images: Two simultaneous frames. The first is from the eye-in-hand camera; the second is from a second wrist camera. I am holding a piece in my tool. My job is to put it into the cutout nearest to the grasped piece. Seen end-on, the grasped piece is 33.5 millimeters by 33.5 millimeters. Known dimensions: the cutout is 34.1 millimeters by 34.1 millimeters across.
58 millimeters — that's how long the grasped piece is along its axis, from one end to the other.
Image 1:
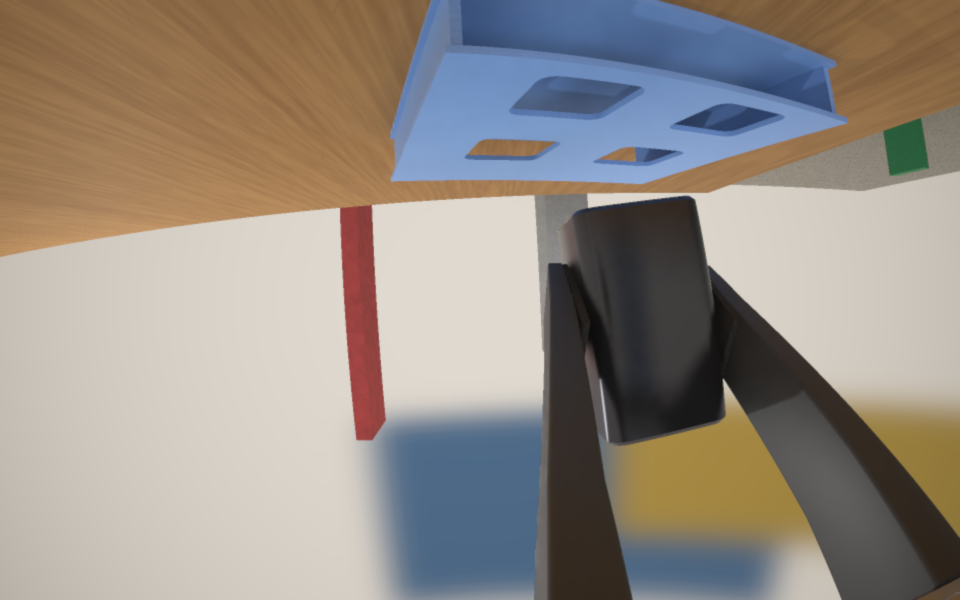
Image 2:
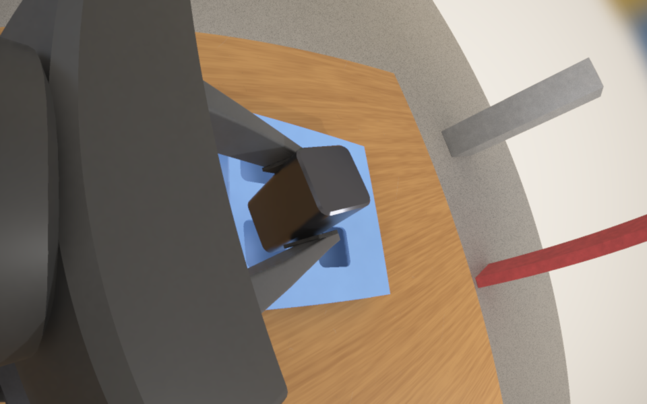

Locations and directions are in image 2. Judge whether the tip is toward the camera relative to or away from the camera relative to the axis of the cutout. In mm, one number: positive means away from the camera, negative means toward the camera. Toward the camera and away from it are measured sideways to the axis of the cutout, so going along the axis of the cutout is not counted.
-9.7

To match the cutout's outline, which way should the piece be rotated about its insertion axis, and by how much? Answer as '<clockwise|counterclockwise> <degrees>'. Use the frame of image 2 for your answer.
clockwise 14.7

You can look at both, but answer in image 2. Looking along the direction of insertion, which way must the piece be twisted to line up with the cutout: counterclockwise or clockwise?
clockwise

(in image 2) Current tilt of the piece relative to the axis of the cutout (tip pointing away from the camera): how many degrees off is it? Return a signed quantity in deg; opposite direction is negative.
2.9

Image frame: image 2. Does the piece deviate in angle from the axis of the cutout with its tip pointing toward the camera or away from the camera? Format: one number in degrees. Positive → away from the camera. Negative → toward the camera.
2.9

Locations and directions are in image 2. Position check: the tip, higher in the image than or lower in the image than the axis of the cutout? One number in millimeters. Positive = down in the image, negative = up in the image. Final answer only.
-9.8

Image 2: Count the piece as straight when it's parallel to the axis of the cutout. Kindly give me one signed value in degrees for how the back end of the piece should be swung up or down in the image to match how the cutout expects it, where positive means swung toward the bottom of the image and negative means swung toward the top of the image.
+6.7°
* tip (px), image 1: (621, 212)
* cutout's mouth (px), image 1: (574, 100)
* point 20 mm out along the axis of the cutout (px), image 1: (580, 163)
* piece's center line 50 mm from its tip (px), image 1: (649, 393)
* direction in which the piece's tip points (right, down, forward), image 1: [-0.16, -0.99, 0.02]
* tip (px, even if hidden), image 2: (278, 221)
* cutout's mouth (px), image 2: (266, 244)
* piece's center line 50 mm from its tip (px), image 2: (326, 184)
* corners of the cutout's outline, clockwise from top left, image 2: (242, 218), (284, 222), (289, 268), (246, 268)
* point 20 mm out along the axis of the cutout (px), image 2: (282, 237)
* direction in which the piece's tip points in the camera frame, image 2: [-0.56, 0.40, 0.73]
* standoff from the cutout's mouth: 36.3 mm
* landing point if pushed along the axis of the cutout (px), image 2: (249, 236)
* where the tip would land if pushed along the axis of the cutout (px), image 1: (610, 88)

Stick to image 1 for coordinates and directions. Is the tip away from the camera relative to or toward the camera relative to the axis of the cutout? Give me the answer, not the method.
toward

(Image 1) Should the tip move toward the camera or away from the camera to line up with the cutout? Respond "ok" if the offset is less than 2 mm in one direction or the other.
away
